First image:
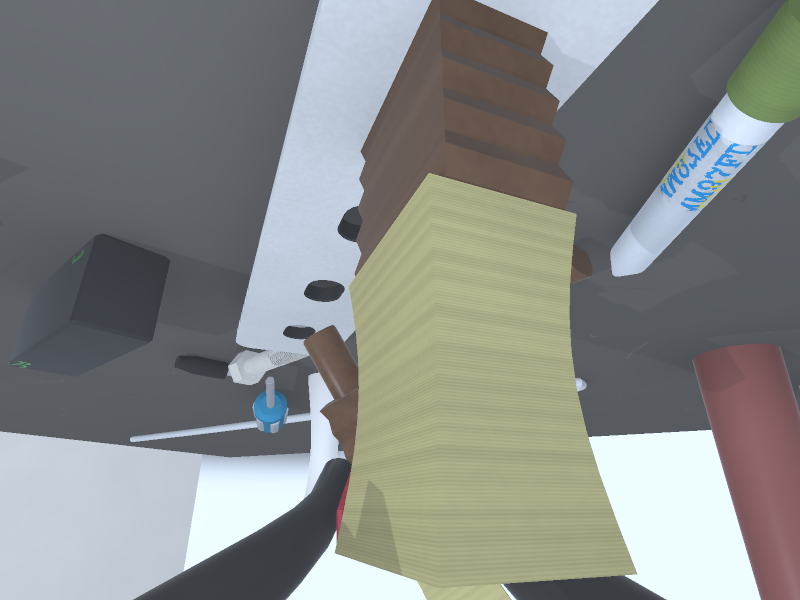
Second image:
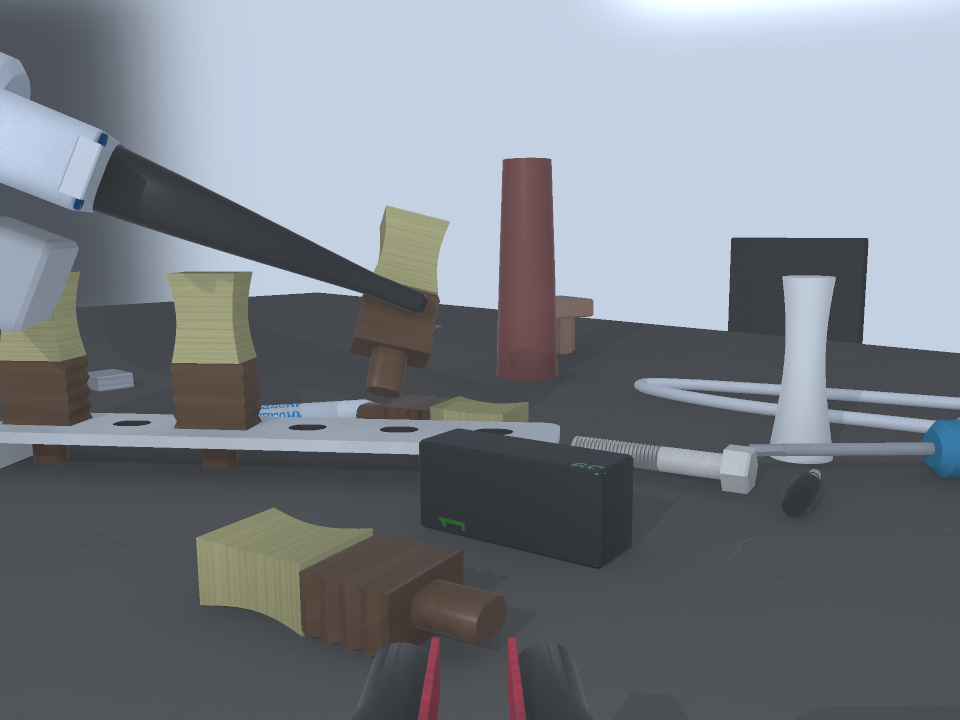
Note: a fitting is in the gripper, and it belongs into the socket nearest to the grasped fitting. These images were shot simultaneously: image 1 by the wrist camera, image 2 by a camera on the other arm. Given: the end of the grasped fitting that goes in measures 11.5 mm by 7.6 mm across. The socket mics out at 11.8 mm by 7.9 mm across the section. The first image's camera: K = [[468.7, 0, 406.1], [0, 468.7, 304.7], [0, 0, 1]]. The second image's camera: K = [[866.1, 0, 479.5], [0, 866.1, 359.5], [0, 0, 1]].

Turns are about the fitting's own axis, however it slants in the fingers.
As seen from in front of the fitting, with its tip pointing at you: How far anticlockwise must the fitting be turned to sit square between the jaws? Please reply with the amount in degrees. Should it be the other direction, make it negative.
-7.2
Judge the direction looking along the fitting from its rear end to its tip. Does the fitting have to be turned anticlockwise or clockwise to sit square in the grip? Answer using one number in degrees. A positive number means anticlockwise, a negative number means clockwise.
7.2
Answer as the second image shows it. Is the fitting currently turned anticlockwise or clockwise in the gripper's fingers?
anticlockwise
